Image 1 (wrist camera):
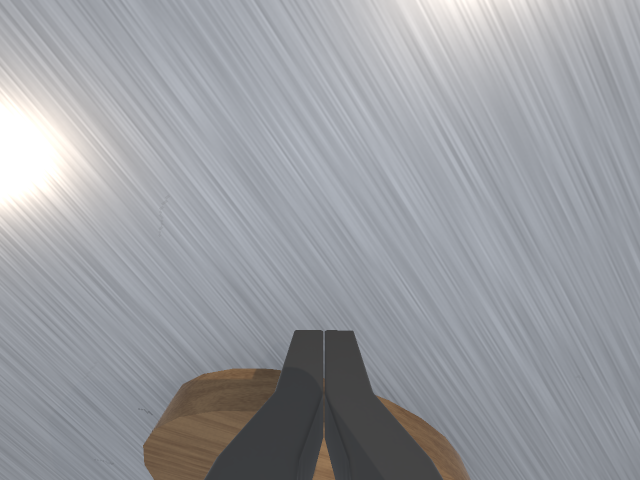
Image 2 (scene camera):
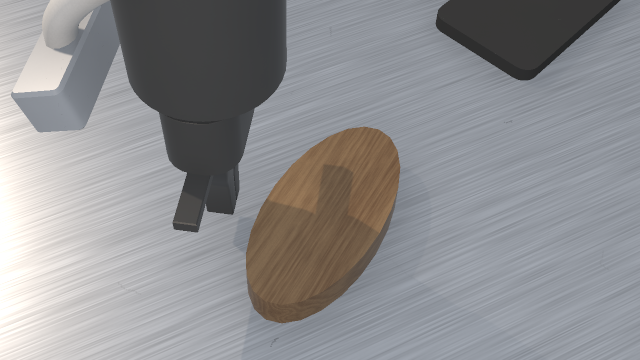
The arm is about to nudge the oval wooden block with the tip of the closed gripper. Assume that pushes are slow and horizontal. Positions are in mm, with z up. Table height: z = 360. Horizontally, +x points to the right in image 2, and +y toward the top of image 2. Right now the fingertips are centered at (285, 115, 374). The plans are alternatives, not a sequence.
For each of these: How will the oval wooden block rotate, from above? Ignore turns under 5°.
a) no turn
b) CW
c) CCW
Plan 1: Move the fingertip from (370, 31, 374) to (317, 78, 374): b
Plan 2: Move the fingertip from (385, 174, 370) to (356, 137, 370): a
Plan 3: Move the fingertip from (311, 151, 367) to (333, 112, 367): a
